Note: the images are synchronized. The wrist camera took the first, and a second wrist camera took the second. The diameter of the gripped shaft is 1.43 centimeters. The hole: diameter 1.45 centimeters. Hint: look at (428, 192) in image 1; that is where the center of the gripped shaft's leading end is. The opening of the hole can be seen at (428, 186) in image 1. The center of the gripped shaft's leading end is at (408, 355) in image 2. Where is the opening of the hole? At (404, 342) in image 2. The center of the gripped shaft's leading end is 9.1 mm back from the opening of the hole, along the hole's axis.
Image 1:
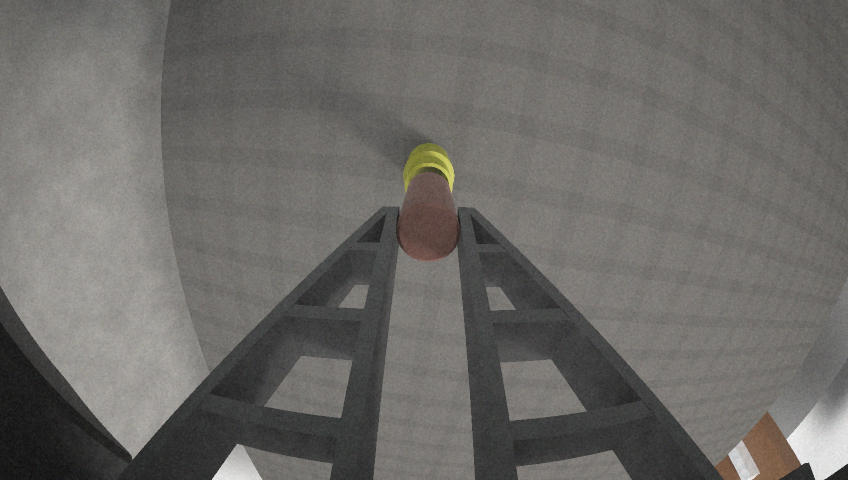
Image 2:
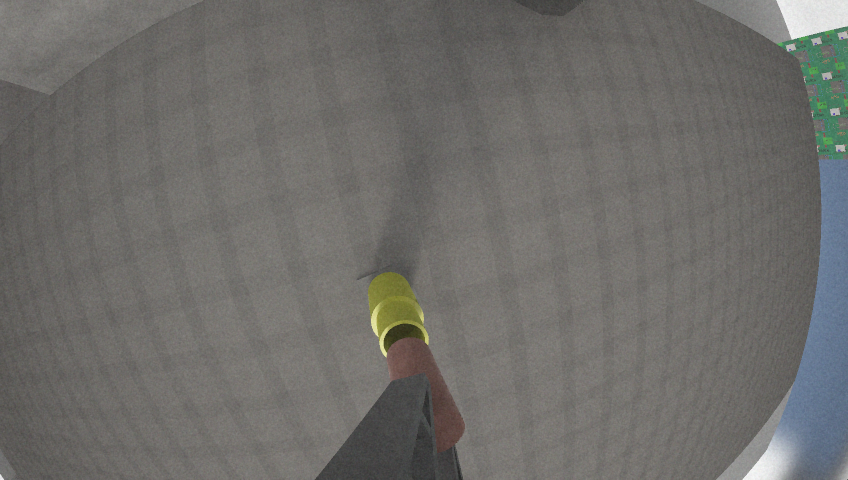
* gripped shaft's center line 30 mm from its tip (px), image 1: (428, 223)
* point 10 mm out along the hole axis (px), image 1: (428, 193)
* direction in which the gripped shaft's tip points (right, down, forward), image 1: [0.02, -0.38, 0.92]
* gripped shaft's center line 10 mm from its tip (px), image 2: (413, 372)
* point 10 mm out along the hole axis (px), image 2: (409, 357)
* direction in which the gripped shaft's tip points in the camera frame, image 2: [-0.20, -0.17, 0.96]
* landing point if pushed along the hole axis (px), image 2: (404, 342)
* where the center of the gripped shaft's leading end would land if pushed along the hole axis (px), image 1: (428, 186)
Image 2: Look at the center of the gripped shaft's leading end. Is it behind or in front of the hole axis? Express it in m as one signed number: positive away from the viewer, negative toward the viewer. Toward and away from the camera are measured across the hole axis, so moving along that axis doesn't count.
0.0000
